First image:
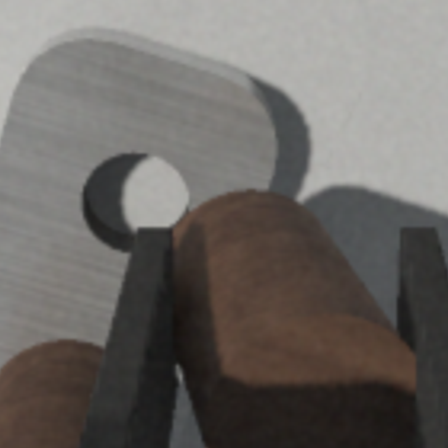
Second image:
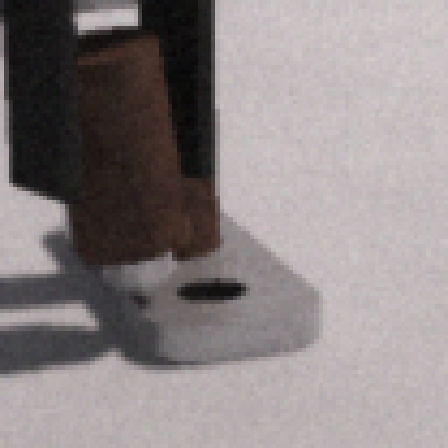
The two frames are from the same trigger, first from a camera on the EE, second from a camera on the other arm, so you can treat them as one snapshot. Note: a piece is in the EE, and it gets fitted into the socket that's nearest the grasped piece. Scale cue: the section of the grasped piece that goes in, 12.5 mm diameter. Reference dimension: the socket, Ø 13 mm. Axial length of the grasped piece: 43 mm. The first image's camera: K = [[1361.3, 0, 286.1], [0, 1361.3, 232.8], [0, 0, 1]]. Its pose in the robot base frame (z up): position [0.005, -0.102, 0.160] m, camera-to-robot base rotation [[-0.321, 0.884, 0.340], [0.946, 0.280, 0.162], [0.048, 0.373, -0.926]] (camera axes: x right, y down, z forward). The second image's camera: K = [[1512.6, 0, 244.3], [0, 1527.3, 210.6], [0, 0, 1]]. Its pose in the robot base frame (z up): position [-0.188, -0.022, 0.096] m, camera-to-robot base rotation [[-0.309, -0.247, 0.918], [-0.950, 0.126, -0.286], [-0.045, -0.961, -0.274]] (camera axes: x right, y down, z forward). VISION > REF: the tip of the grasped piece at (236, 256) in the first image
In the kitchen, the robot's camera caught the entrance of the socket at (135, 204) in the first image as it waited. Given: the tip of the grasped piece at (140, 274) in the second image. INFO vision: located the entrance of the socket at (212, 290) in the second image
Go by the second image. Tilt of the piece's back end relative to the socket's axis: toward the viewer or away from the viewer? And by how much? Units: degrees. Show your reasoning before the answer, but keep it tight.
If it were straight, the piece would be seen about 72° from end-on
It's seen about 66° from end-on
Its back end leans 72 - 66 = 6° toward the viewer, so its tip points away from the viewer
Answer: toward, 6°

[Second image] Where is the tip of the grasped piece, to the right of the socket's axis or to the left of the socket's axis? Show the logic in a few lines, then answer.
Tip at (140, 274), socket at (212, 290)
Gap along the axis ≈ 4.8 mm
Pushed straight in, it lands at (141, 299)
Its miss has a component of 70.7 px to the left
Scale that way ≈ 5.53 px/mm
Offset = 70.7 / 5.53 = 12.8 mm
Answer: left

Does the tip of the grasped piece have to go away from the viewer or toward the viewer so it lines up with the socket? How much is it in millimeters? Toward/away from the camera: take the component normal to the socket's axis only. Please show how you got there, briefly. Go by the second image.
The second image: tip at (140, 274), socket at (212, 290)
The first image: tip at (236, 256), socket at (135, 204)
Let g be the gap along the axis, d the offset away from the second image's camera, and s the offset to the right in the second image
s ≈ -12.8 mm
In the second image it looks 3.7 mm out along the axis: 0.95 g + 0.32 d + 0.01 s = 3.7
In the first image it looks 4.3 mm out along the axis: 0.36 g + 0.86 d - 0.36 s = 4.3
Solving: g = 4.8 mm, d = -2.4 mm
Answer: away, 2.4 mm

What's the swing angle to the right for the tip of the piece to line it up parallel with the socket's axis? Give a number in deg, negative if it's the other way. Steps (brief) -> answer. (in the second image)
Tip at (140, 274)
30 mm back along its center line: (109, 116)
If it were straight, that would be at (129, 108)
The difference has a component of 19.7 px to the left
At about 5.8 px/mm, that's 19.7 / 5.8 = 3.4 mm
Its back end leans asin(3.4 / 30) = 7° that way, so its tip points to the right
Answer: -7

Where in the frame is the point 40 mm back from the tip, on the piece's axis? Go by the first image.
(312, 408)

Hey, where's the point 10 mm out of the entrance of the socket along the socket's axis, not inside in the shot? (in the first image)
(130, 235)

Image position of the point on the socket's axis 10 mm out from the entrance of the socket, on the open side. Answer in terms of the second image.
(209, 237)

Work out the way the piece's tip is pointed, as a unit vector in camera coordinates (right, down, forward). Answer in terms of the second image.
[0.15, 0.91, 0.39]

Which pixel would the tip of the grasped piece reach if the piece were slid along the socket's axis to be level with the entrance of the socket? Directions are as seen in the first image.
(236, 241)

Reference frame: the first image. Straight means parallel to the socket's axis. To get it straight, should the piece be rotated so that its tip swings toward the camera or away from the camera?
Toward the camera
